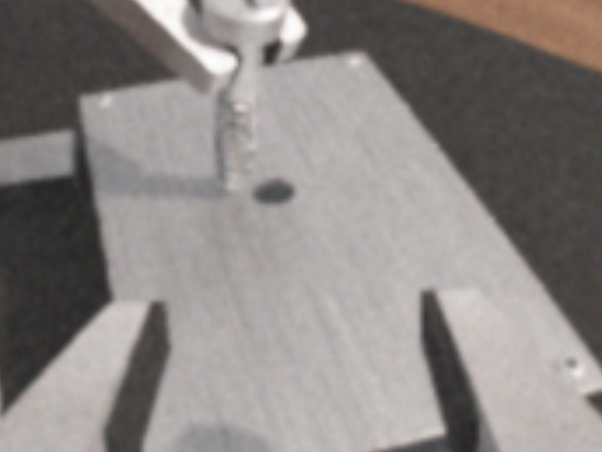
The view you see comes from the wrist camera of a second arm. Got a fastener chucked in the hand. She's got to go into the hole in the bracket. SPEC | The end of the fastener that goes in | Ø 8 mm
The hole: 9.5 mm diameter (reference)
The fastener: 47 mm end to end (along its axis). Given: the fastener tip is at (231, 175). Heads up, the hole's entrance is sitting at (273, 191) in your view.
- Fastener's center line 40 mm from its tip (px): (243, 22)
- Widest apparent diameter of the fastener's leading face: 37 px
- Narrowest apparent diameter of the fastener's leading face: 27 px
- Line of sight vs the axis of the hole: 55 degrees
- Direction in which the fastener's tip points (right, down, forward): [-0.10, 0.60, 0.79]
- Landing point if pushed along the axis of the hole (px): (232, 191)

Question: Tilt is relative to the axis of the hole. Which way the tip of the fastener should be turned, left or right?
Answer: It should be turned to the right.

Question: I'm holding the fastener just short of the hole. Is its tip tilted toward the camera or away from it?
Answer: Away from the camera.

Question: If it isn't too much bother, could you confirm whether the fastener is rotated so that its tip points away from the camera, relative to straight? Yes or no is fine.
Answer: Yes
